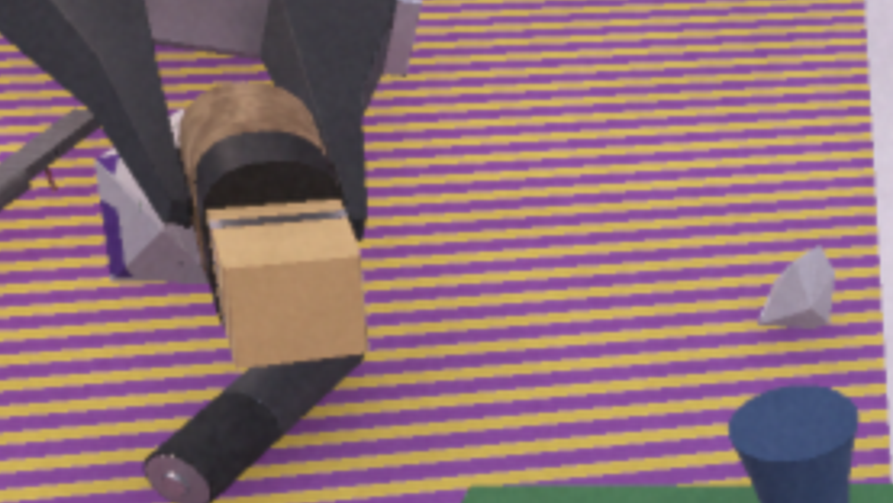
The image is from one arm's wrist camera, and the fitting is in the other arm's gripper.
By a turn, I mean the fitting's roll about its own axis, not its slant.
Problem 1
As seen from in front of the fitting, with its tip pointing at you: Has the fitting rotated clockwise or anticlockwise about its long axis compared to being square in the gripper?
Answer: anticlockwise
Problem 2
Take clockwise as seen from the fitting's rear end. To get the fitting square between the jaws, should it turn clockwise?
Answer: no
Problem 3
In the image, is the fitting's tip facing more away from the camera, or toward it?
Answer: toward
